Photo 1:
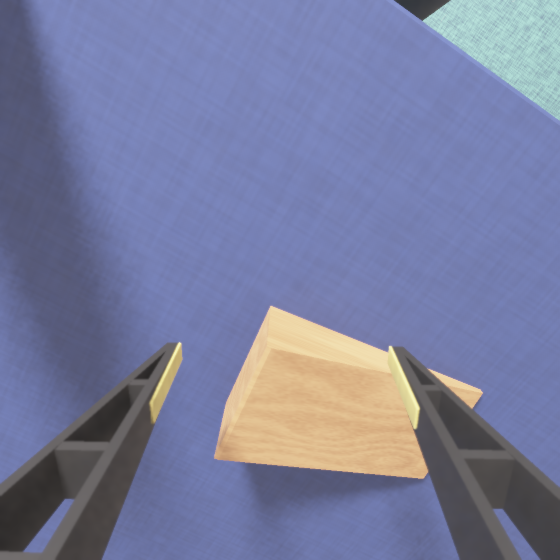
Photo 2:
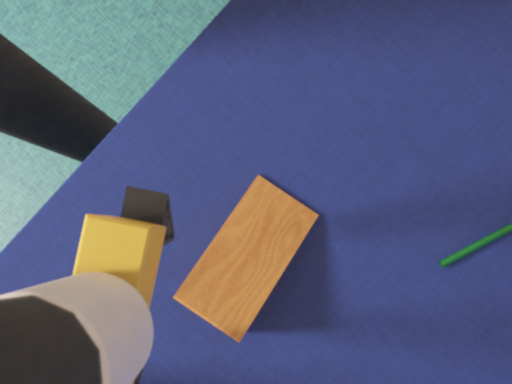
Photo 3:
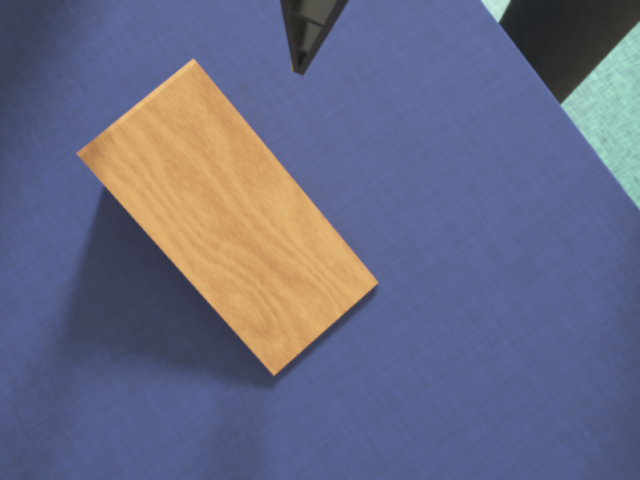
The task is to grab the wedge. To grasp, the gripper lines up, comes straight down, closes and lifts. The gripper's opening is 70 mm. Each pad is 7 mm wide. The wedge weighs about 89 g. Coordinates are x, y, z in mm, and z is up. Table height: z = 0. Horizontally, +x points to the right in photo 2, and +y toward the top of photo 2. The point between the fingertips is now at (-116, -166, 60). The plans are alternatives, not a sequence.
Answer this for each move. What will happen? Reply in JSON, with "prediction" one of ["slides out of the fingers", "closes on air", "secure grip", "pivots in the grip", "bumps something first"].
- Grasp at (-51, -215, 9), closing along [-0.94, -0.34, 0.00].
{"prediction": "closes on air"}
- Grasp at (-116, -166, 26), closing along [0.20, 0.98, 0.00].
{"prediction": "closes on air"}
